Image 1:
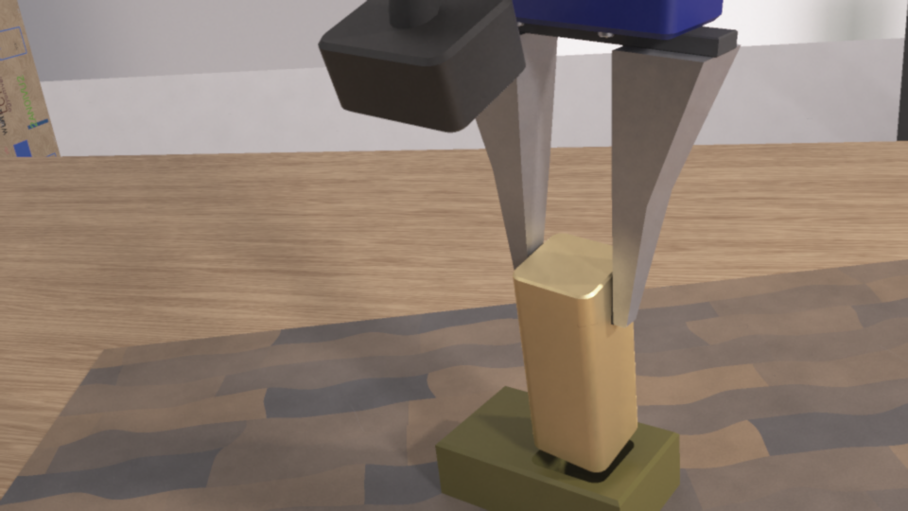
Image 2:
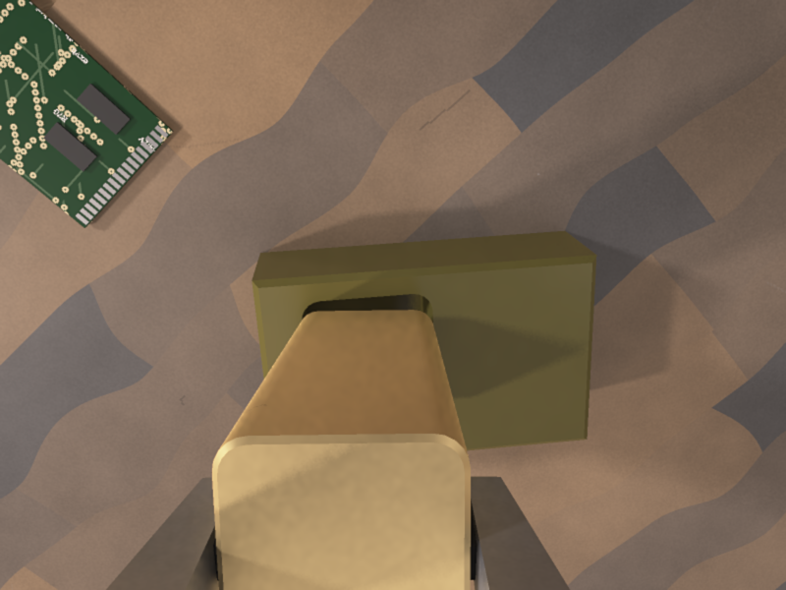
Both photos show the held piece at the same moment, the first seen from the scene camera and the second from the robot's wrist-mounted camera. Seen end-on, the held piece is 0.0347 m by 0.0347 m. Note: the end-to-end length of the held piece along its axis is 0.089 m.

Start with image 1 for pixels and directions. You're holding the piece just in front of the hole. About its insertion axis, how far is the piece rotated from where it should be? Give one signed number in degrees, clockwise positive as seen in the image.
+2°
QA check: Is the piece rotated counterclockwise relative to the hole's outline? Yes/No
No
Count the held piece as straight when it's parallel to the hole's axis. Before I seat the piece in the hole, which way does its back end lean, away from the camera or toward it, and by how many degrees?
Toward the camera, by 11 degrees.
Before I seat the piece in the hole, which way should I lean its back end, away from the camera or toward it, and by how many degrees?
Away from the camera, by 11 degrees.
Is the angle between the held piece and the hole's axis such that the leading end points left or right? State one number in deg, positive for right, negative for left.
+1
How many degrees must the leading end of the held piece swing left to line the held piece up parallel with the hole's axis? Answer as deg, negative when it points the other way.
+1
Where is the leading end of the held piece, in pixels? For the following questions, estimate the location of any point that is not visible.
[586, 435]
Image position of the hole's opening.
[583, 452]
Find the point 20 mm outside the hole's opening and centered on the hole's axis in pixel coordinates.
[580, 412]
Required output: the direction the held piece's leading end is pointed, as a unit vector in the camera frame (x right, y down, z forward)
[0.14, 0.83, 0.54]
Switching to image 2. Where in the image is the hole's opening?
[370, 358]
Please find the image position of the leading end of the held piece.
[367, 375]
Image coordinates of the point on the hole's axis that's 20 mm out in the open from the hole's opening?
[375, 391]
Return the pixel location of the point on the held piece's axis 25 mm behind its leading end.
[363, 405]
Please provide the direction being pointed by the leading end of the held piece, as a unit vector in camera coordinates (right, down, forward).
[0.00, -0.17, 0.99]
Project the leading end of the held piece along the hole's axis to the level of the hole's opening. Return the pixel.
[365, 361]
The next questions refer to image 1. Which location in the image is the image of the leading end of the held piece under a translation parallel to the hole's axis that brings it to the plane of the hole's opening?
[587, 451]
